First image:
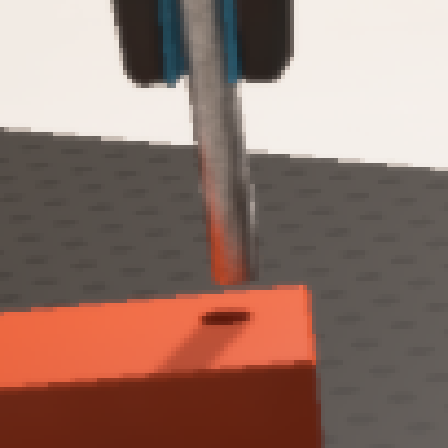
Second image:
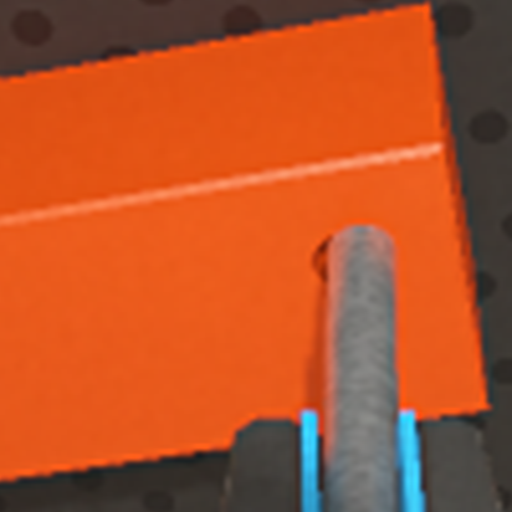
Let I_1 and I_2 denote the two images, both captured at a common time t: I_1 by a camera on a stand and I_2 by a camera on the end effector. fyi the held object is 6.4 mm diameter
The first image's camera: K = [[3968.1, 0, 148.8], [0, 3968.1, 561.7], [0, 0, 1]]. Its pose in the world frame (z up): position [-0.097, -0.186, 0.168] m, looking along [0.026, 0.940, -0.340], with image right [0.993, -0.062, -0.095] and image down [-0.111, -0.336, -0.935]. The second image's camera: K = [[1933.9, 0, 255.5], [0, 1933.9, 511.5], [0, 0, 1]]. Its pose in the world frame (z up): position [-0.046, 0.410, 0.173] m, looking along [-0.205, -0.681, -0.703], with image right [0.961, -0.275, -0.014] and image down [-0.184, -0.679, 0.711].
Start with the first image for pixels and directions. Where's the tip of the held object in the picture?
[237, 276]
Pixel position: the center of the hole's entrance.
[224, 316]
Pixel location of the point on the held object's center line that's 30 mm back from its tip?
[208, 48]
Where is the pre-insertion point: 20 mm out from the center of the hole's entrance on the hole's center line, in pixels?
[210, 164]
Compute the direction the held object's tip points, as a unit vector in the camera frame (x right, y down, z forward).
[0.13, 0.92, 0.37]
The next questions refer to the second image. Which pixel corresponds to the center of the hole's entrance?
[347, 262]
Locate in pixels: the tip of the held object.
[361, 252]
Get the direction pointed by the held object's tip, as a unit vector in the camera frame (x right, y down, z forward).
[0.04, -0.74, 0.68]
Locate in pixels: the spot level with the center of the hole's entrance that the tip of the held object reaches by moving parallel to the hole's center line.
[360, 226]
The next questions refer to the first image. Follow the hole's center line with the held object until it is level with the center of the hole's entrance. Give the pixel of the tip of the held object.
[240, 306]
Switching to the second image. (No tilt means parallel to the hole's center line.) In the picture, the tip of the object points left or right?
right
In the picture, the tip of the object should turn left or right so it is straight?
left
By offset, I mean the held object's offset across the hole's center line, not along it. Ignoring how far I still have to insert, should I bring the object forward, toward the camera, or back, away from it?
I should bring it back.
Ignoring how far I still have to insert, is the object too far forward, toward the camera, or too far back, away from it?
It's too far forward.
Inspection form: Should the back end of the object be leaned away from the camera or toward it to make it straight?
The back end should be leaned 2.1° toward the camera.
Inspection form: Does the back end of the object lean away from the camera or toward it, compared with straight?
The back end leans 2.1° away from the camera.
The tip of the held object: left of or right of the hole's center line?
Right
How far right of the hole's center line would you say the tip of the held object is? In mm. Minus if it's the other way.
1.4
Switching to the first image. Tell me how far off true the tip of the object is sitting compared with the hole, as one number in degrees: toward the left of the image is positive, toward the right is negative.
-2.0°
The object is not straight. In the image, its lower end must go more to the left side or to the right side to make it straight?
left
